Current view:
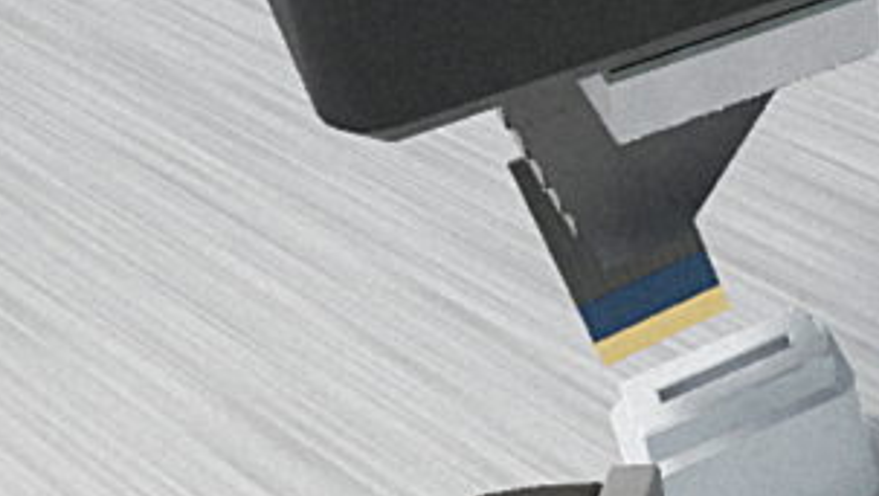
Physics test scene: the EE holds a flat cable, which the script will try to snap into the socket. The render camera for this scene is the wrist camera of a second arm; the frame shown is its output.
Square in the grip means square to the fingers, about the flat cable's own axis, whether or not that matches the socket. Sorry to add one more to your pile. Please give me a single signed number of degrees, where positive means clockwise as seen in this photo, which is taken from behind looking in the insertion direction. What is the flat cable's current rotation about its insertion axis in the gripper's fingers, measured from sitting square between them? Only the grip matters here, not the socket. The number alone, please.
6
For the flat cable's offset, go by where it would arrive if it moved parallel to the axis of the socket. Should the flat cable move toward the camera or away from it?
away
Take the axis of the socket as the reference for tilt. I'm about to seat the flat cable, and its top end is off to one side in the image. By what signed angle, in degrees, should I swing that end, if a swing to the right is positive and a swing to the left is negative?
5°
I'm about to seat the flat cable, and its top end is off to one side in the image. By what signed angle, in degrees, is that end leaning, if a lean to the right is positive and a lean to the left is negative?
-5°
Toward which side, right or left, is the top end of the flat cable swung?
left
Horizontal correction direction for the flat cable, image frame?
right
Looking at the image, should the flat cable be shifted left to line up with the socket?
No
